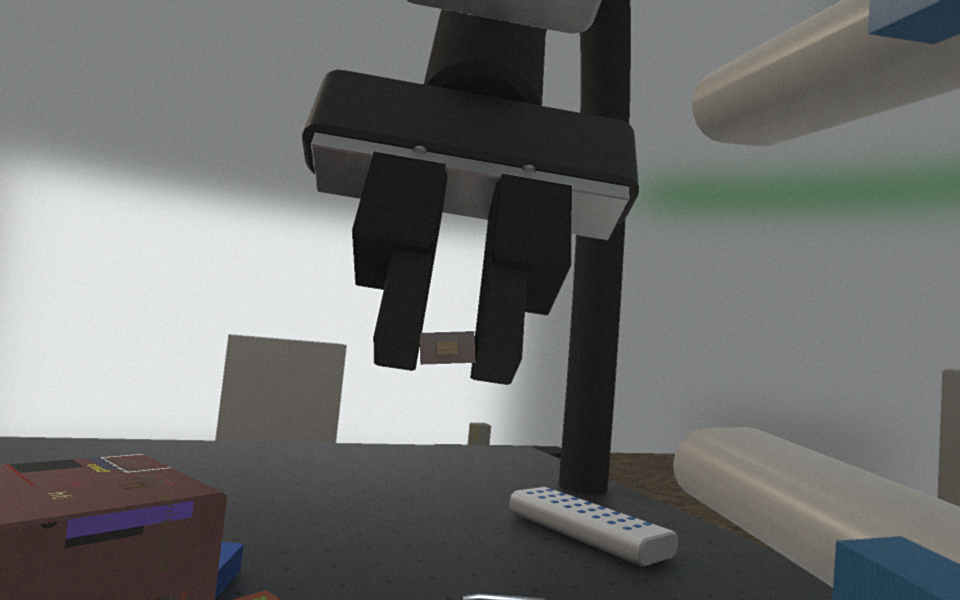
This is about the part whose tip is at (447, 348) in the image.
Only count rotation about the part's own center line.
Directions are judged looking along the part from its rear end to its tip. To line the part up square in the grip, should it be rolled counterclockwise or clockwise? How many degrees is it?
counterclockwise, 10°
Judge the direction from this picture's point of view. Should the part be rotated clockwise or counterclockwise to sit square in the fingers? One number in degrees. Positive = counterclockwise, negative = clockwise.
-10
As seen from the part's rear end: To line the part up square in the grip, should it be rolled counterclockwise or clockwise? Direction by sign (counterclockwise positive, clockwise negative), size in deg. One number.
10
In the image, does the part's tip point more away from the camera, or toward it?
toward
